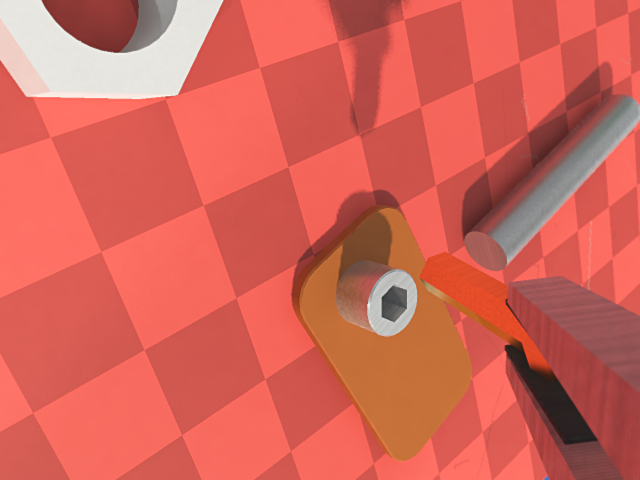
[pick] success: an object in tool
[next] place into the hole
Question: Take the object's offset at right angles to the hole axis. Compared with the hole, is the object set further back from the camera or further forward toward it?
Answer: Further forward
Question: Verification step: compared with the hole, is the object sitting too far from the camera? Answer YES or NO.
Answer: NO
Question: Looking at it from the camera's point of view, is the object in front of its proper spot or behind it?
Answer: front
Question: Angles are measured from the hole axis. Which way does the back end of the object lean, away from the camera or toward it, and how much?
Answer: Toward the camera, 3 degrees.
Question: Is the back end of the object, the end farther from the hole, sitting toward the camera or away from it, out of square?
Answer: Toward the camera
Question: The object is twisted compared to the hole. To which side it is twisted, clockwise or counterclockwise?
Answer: Clockwise
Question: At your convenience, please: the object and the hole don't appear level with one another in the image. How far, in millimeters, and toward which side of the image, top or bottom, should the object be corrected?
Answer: Toward the bottom, 9.3 mm
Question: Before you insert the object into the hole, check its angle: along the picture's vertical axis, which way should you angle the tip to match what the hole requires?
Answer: Down
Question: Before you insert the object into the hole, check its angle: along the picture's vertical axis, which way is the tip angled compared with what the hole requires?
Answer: Up
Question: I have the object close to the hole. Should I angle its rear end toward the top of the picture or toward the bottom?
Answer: Top
